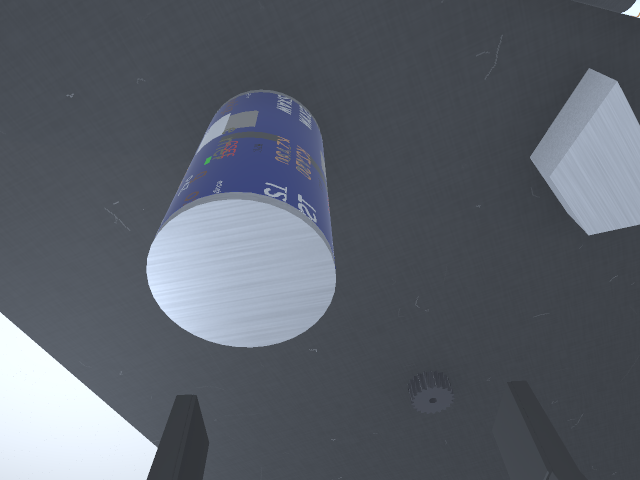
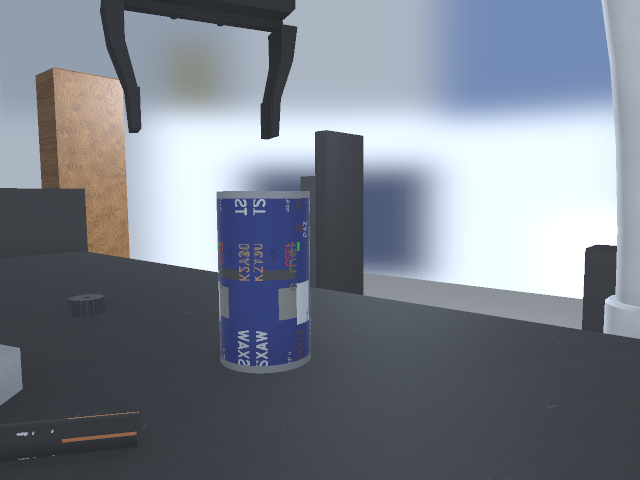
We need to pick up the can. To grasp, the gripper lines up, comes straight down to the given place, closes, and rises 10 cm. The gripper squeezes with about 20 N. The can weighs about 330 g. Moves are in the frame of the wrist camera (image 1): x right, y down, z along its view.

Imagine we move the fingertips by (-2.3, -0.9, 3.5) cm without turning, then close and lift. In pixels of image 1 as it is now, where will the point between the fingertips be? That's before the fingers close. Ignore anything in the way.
(285, 353)

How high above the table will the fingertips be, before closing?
12.8 cm

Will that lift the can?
No.

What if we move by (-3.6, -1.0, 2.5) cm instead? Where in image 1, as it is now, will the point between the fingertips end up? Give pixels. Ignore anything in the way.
(248, 358)

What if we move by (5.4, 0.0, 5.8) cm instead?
(468, 362)

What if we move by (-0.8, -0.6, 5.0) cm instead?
(323, 353)

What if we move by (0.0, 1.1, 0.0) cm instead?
(351, 450)

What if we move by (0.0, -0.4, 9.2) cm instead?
(339, 336)

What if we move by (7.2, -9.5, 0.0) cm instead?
(589, 101)

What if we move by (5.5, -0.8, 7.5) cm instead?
(458, 335)

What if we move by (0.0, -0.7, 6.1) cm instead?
(342, 343)
